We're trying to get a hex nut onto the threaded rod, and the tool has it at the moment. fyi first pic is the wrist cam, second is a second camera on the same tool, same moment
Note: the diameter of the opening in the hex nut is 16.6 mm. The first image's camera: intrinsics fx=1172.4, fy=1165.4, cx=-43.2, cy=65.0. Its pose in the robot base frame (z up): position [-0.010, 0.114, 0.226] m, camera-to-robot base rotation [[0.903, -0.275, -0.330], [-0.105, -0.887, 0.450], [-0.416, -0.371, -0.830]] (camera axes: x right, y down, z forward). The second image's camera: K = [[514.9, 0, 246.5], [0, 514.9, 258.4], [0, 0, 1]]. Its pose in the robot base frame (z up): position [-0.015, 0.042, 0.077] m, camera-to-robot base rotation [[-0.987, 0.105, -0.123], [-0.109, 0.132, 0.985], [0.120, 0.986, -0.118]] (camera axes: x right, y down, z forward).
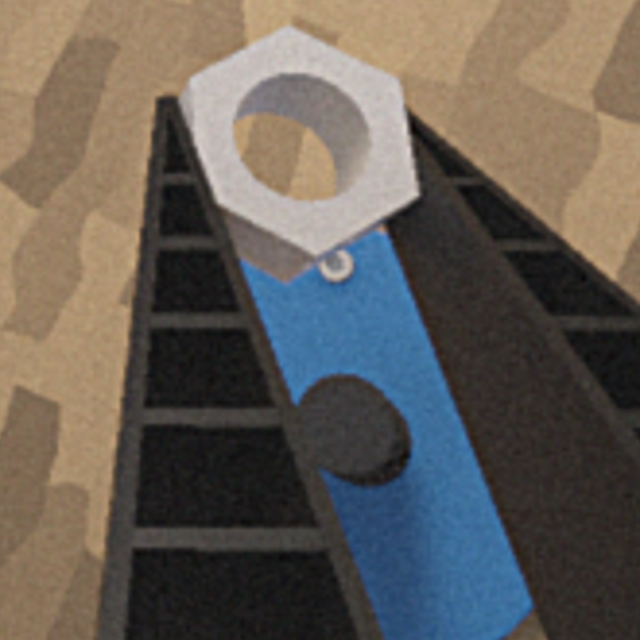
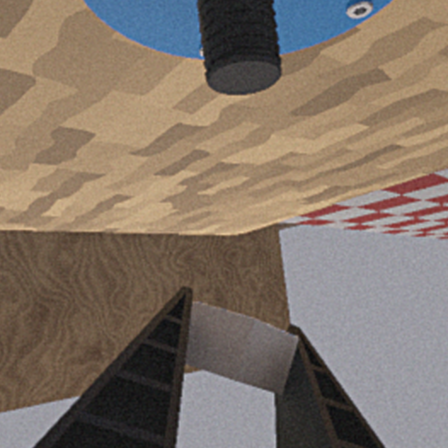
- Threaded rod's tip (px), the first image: (344, 424)
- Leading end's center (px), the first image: (272, 172)
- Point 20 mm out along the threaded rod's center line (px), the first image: (324, 407)
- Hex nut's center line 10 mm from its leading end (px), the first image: (293, 146)
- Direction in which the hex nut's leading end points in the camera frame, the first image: [-0.02, 0.41, 0.91]
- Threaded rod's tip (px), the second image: (244, 79)
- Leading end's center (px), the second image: (240, 319)
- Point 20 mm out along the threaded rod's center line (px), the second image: (256, 175)
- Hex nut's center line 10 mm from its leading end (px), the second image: (227, 360)
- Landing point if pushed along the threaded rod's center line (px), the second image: (218, 130)
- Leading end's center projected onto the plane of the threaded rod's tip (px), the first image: (328, 257)
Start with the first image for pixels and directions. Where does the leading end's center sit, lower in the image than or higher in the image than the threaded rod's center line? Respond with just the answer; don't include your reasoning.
Higher
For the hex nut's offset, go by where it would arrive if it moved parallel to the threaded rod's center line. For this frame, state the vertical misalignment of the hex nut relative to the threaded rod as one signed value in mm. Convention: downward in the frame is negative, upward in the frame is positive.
+26.4 mm
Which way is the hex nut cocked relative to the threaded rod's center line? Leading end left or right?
Left
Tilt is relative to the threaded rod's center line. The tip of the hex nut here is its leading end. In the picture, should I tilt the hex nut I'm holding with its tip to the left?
No
